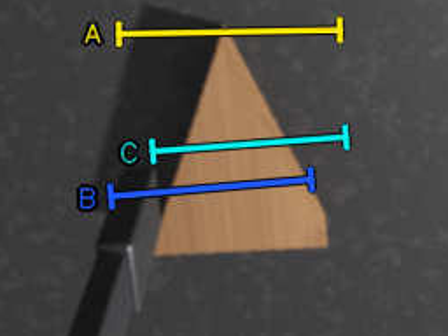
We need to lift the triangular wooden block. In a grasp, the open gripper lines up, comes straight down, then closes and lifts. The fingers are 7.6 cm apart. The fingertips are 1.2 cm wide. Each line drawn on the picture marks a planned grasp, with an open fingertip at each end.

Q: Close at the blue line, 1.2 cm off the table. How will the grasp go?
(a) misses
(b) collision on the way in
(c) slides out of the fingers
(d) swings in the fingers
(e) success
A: e
